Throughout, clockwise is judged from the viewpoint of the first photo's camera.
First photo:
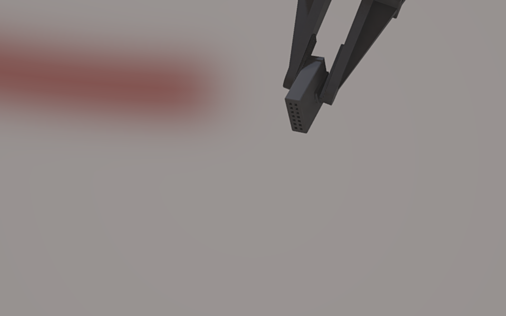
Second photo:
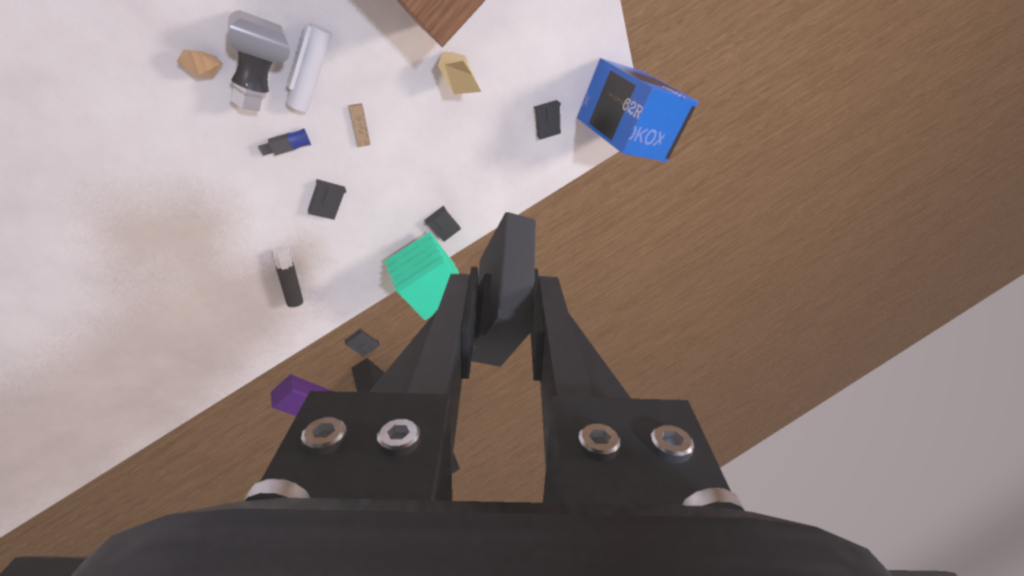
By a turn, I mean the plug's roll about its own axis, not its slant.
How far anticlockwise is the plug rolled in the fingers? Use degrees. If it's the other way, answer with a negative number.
18
